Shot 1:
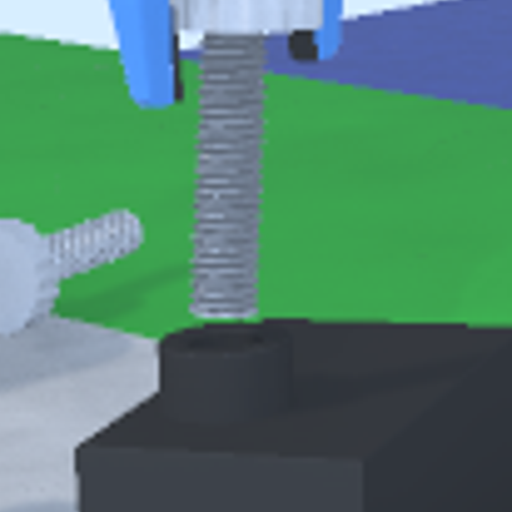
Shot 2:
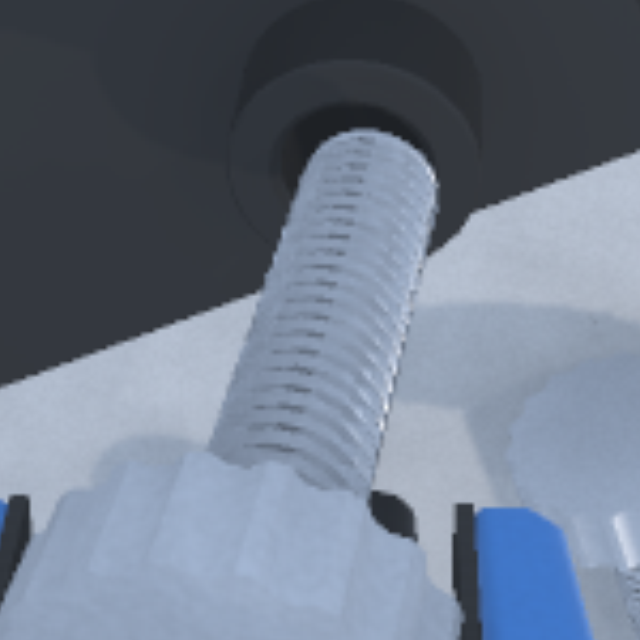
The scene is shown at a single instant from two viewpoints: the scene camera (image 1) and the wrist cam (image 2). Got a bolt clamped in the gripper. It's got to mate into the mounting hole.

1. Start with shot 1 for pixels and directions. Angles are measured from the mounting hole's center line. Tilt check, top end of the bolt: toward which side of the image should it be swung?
Left

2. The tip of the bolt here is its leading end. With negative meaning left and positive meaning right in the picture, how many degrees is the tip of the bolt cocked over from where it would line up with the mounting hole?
-5°

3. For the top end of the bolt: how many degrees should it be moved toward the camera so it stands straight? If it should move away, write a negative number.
+4°

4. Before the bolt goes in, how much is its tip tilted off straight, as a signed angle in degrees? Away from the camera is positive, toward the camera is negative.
-4°

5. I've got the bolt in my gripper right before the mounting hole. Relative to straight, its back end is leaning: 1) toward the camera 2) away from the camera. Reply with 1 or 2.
2

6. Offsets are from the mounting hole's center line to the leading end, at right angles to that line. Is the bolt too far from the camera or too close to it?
Too close to the camera, by 3.2 mm.

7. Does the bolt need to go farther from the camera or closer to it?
Farther from the camera, by 3.2 mm.
